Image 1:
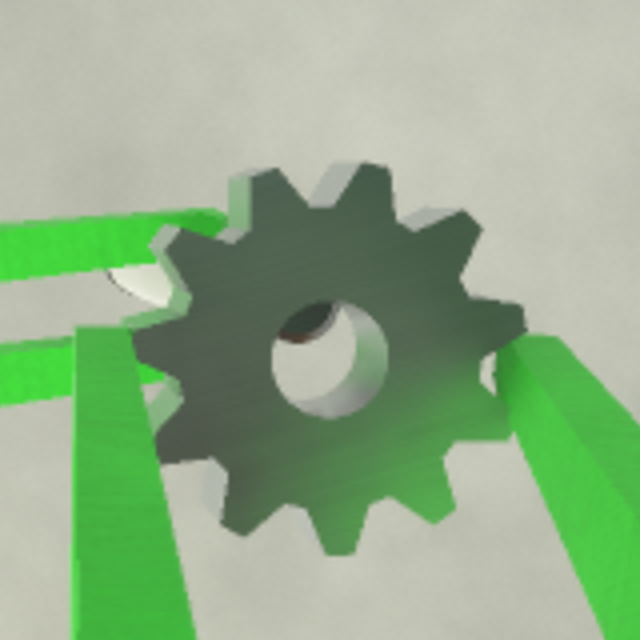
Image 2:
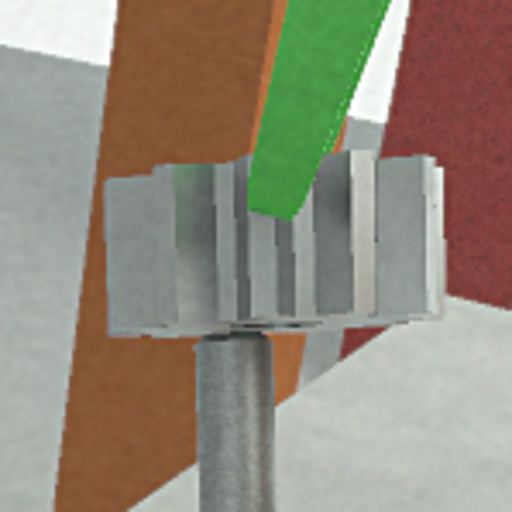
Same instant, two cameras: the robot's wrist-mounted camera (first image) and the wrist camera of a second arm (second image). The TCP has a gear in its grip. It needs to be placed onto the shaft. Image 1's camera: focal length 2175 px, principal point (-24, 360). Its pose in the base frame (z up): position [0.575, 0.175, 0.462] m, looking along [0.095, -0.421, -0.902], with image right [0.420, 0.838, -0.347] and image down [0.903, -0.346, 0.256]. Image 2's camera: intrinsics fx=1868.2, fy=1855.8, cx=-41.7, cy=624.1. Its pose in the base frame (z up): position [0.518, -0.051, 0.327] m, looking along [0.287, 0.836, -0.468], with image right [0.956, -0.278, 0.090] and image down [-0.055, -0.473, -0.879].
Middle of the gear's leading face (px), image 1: (301, 346)
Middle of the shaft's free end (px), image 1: (300, 302)
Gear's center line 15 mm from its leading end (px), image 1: (329, 359)
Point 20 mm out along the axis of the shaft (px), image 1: (345, 315)
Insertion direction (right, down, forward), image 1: [-0.04, -0.08, 1.00]
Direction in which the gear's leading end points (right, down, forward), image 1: [-0.01, -0.08, 1.00]
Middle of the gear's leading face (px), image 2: (273, 325)
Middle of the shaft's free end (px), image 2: (233, 334)
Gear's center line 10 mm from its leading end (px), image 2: (270, 228)
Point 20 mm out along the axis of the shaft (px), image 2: (228, 139)
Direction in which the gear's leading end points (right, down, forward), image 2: [0.04, 0.99, 0.10]
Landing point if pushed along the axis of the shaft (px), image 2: (273, 332)
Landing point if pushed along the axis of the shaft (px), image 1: (300, 345)
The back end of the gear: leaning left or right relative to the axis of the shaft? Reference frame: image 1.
Left
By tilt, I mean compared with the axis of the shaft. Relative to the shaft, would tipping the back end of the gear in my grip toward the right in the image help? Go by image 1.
Yes
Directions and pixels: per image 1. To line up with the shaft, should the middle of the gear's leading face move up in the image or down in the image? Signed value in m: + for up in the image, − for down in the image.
0.0041
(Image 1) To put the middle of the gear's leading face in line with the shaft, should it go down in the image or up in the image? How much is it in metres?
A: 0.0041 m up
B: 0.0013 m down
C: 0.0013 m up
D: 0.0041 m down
A
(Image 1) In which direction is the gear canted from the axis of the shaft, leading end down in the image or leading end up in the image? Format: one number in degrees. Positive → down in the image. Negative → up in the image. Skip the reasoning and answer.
0
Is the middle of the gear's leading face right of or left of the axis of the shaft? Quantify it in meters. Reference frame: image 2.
Right, 0.0041 m
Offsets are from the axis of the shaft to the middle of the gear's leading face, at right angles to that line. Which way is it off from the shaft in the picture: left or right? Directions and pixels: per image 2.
Right
